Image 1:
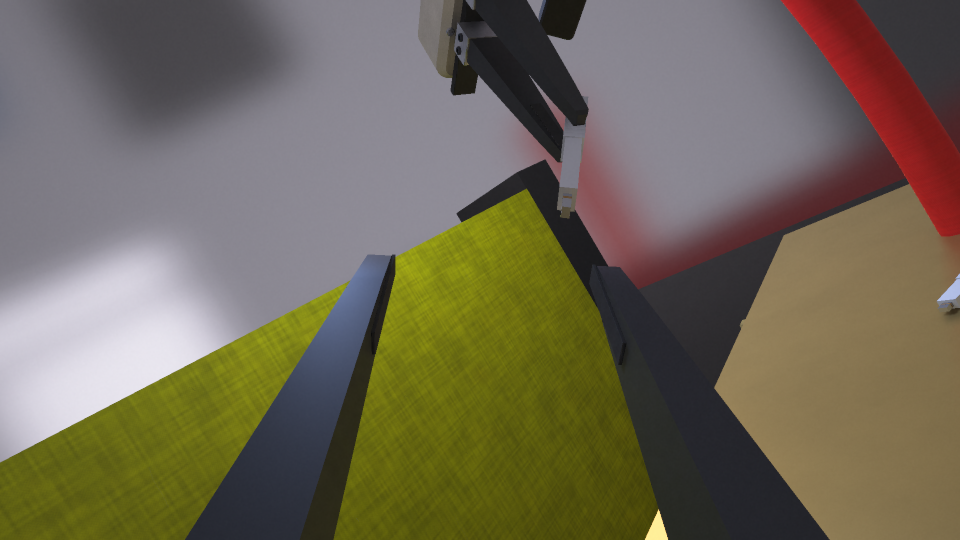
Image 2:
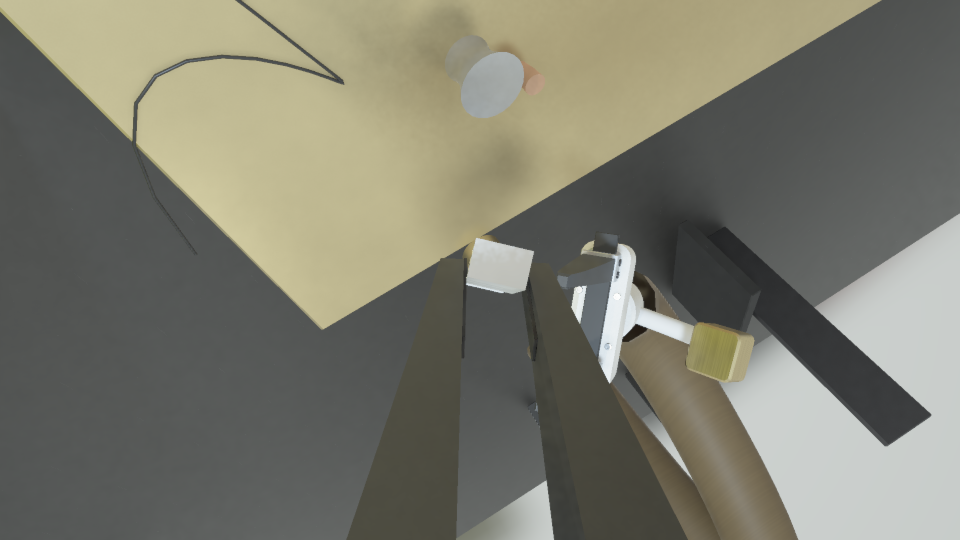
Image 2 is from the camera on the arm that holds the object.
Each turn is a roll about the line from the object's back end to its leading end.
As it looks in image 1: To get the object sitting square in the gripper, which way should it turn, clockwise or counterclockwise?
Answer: Clockwise
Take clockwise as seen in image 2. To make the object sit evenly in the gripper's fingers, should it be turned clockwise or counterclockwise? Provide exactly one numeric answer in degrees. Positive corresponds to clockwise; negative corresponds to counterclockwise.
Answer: -10
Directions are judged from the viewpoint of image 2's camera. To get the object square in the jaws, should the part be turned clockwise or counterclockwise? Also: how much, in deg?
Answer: Counterclockwise, 10 deg
